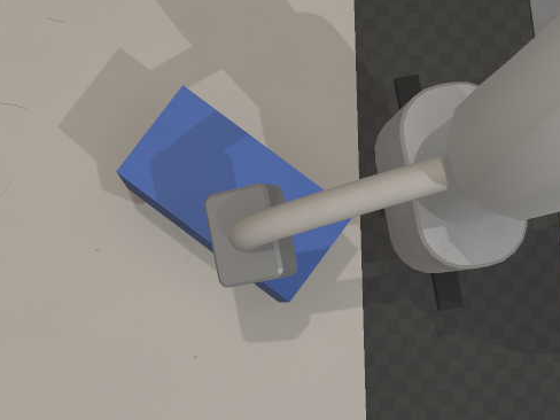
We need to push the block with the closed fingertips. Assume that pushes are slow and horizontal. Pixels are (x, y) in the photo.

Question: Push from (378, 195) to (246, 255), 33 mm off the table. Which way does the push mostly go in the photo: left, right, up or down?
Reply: left

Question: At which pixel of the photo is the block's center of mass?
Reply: (233, 200)

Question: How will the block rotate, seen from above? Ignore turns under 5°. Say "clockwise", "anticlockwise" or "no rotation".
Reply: clockwise
